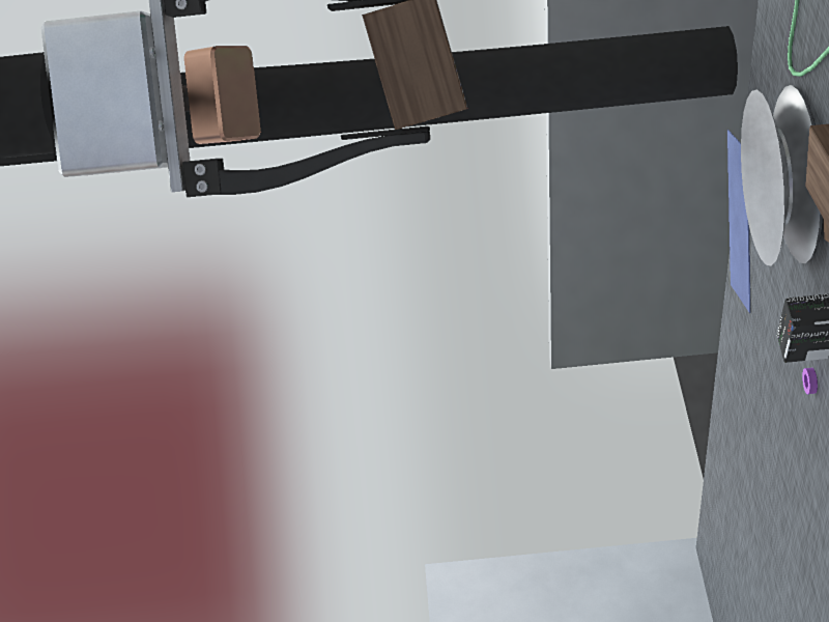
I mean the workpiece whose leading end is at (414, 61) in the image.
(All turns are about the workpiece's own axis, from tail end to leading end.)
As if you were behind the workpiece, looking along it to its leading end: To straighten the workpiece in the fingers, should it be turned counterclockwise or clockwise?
Counterclockwise
